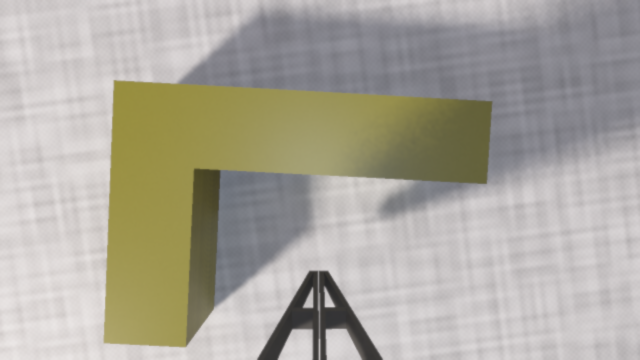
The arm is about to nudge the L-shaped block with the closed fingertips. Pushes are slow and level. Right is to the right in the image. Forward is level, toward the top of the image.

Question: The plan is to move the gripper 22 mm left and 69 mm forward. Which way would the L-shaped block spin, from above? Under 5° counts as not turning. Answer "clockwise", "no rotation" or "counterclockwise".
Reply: counterclockwise

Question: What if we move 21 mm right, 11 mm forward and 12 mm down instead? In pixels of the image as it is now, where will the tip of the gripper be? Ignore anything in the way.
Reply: (378, 234)

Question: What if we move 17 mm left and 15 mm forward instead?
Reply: (265, 229)
